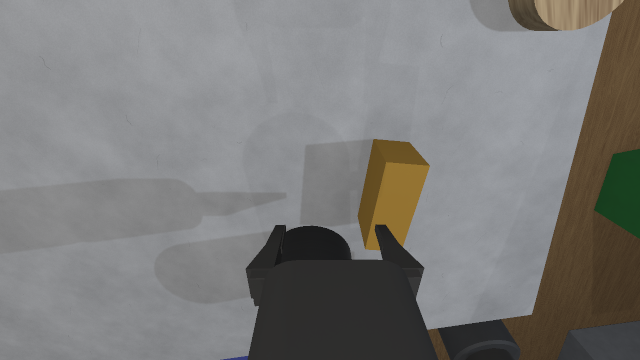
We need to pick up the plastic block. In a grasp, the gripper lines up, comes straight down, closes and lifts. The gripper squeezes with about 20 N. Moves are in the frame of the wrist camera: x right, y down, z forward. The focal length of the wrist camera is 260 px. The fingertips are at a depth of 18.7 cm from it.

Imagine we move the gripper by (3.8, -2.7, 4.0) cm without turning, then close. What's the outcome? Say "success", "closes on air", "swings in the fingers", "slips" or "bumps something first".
success

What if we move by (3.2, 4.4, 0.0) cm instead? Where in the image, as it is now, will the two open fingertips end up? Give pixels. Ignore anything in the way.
(330, 288) and (419, 287)

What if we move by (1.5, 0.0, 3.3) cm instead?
(309, 220) and (384, 220)

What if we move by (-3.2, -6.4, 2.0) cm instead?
(249, 142) and (329, 142)
